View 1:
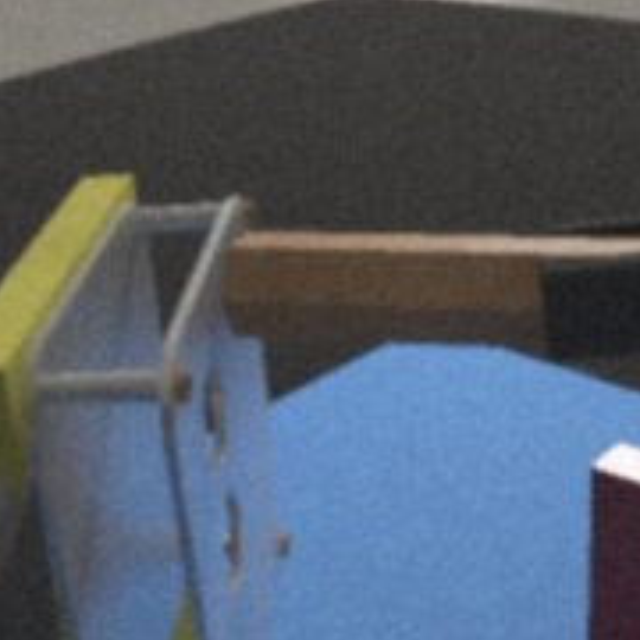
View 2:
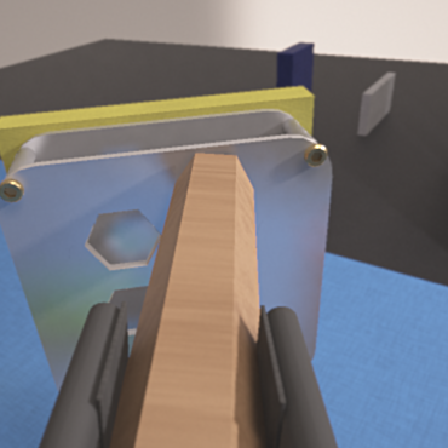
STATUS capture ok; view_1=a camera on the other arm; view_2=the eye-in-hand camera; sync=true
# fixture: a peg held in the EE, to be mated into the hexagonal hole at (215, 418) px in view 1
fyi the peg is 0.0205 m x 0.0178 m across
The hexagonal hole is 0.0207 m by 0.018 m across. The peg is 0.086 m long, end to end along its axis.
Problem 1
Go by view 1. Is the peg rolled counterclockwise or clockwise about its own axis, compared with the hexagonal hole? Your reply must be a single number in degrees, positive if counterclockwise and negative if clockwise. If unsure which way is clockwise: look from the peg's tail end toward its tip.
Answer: -5.8
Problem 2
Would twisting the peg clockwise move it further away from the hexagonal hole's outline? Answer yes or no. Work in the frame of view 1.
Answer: Yes
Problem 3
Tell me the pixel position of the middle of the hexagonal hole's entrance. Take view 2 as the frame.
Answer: (123, 240)
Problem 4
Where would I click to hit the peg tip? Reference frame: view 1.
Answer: (237, 284)
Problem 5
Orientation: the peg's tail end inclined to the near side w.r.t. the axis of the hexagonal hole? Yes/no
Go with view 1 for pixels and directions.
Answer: yes
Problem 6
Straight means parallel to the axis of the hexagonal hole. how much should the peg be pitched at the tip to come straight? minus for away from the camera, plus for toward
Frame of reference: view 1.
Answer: +11.0°
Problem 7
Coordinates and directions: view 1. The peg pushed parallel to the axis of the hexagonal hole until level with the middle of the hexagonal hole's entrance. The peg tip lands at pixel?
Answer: (226, 285)
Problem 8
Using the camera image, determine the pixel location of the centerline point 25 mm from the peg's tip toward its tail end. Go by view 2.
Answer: (208, 235)
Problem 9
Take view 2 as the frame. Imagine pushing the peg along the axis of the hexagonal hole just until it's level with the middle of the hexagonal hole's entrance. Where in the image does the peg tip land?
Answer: (212, 181)
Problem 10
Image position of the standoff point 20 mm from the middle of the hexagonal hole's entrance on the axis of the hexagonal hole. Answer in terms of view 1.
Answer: (327, 415)
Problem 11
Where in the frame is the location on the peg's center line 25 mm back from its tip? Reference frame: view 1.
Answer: (364, 288)
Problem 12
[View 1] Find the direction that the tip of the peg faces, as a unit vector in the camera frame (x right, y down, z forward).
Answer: [-0.97, -0.03, 0.24]
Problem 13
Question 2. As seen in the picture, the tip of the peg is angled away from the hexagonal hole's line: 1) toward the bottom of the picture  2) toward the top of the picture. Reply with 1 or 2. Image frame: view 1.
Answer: 2
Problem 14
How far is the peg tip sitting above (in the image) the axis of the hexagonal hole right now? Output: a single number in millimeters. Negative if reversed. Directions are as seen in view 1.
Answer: +24.4
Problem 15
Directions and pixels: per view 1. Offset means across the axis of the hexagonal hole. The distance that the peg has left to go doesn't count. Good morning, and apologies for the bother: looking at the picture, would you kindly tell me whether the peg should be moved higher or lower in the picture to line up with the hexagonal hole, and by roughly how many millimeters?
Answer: Lower, by 24.4 mm
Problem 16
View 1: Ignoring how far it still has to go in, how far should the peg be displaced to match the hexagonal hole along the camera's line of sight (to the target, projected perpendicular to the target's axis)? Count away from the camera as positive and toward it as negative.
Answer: -17.2 mm
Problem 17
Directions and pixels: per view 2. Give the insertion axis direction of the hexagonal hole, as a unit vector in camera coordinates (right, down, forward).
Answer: [-0.14, -0.54, 0.83]
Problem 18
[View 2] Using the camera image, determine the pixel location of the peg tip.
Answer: (214, 184)
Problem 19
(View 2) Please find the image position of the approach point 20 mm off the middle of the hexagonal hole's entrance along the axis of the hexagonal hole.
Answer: (123, 284)
